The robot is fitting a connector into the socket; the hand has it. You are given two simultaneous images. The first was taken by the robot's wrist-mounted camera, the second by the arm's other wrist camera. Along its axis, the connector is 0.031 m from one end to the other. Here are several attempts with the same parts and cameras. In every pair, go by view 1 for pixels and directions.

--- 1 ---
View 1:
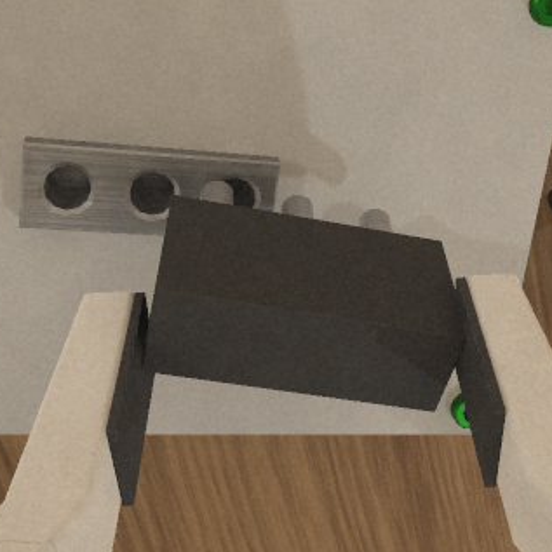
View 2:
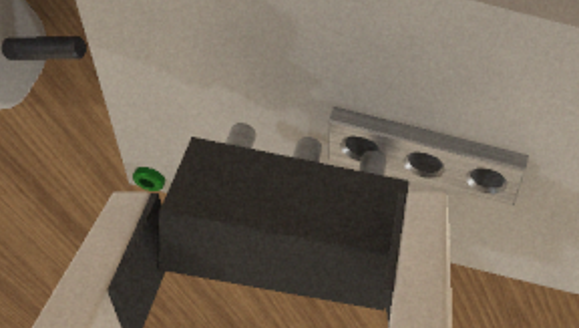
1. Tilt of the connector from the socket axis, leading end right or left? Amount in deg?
Right, 14°

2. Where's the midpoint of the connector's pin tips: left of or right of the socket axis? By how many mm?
Right, 19.1 mm

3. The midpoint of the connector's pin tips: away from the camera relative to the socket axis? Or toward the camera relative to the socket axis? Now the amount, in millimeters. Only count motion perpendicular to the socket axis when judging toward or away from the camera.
Away, 9.1 mm
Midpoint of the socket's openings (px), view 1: (152, 195)
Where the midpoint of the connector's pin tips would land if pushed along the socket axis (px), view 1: (294, 203)
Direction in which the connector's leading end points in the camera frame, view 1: [-0.04, -0.53, 0.84]

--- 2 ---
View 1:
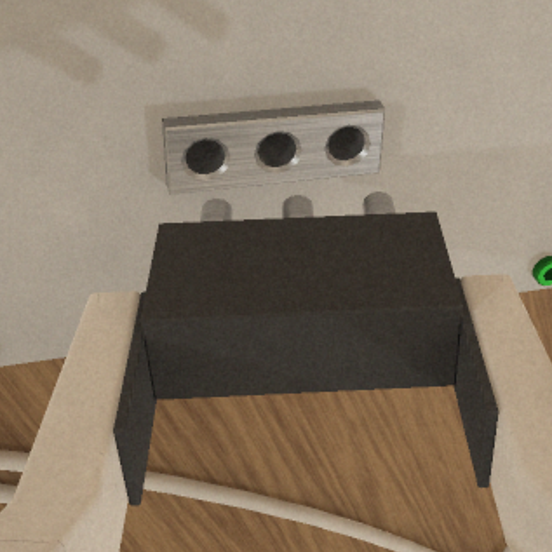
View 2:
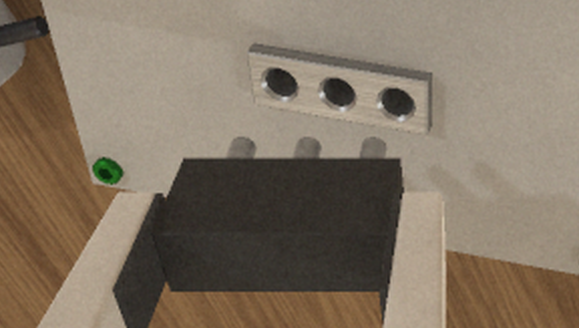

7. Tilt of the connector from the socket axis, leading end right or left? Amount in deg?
Right, 11°

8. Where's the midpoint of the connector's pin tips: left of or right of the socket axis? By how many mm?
Left, 0.5 mm

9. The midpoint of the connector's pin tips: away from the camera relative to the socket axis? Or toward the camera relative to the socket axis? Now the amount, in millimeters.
Toward, 0.5 mm
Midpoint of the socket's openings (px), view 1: (278, 152)
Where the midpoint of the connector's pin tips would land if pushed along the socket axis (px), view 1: (274, 151)
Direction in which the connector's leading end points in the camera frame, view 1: [-0.04, -0.53, 0.84]

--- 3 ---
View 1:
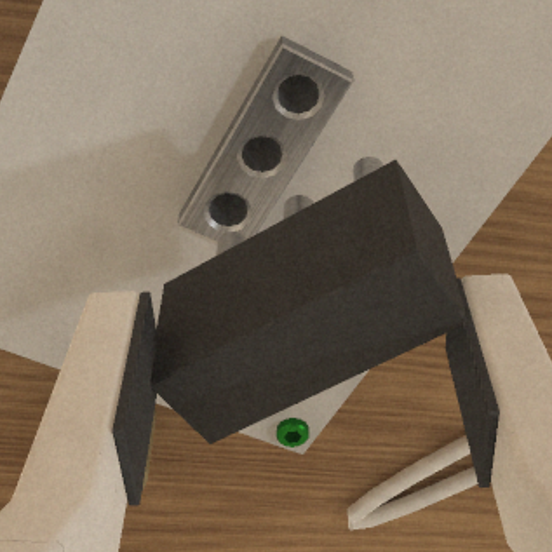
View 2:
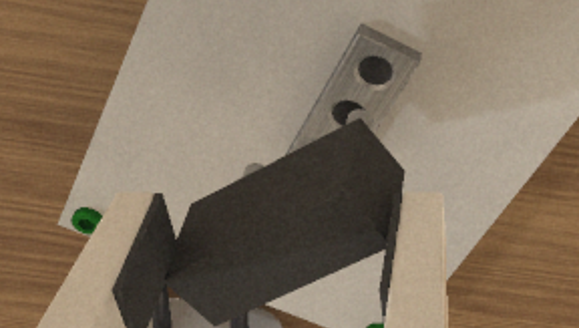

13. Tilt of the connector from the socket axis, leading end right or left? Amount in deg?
Right, 1°

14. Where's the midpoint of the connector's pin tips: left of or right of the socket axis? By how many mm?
Right, 5.4 mm

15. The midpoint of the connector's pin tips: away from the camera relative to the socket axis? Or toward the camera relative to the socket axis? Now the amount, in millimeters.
Away, 2.1 mm
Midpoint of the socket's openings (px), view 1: (262, 156)
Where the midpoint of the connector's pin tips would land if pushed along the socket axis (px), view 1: (296, 166)
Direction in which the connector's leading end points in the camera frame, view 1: [-0.04, -0.53, 0.84]
